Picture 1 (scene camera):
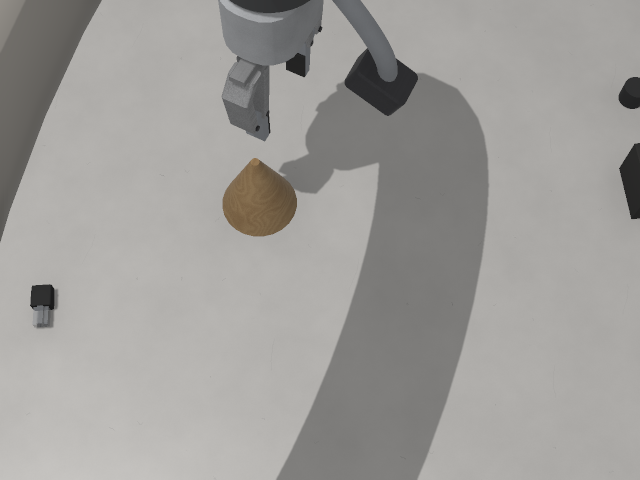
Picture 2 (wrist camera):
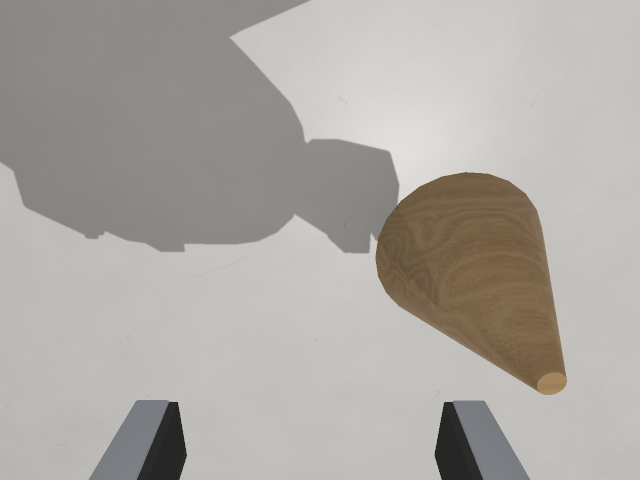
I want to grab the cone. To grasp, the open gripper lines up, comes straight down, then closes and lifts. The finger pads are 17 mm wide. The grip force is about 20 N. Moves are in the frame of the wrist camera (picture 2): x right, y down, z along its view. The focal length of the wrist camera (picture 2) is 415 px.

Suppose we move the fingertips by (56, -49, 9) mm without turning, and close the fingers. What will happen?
The fingers miss it, and close on air.

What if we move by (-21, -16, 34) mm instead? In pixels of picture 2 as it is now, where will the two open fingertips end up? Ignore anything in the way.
(151, 325) and (340, 325)

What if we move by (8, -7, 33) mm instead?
(244, 356) and (432, 357)

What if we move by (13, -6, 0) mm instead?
(239, 401) and (493, 401)
